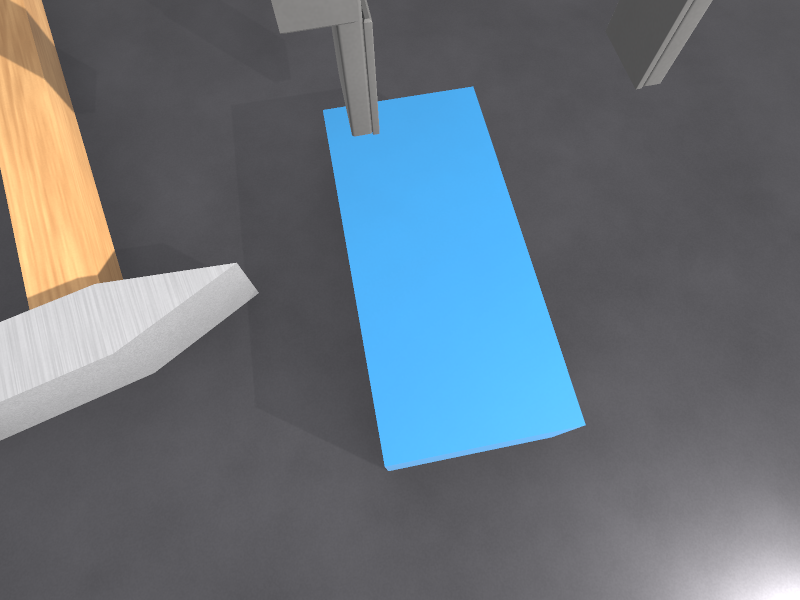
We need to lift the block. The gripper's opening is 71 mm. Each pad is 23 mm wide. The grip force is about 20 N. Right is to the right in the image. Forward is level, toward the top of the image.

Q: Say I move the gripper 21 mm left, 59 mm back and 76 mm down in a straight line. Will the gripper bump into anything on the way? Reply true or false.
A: true
